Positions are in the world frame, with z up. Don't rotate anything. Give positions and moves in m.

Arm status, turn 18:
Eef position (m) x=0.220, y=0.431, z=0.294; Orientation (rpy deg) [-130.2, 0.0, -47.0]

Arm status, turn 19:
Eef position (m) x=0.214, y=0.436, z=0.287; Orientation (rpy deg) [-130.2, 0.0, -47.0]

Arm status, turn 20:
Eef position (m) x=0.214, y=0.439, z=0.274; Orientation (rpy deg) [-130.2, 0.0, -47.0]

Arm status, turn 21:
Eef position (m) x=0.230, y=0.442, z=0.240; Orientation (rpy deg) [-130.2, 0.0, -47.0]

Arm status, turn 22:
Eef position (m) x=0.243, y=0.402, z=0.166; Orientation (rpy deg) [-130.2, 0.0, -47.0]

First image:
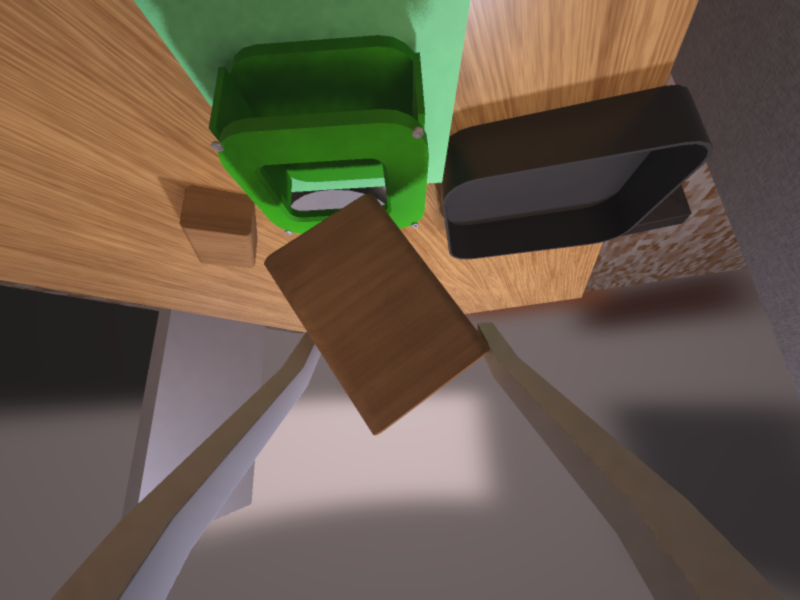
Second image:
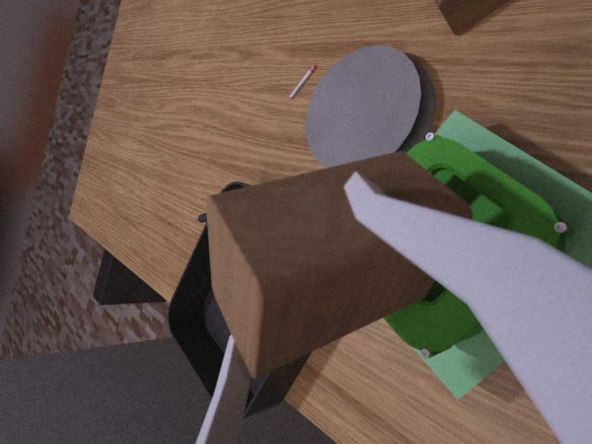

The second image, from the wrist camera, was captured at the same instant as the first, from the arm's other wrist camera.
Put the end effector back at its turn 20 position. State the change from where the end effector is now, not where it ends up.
x=-0.029, y=0.037, z=0.108
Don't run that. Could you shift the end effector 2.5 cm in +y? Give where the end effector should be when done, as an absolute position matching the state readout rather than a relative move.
x=0.243, y=0.427, z=0.166
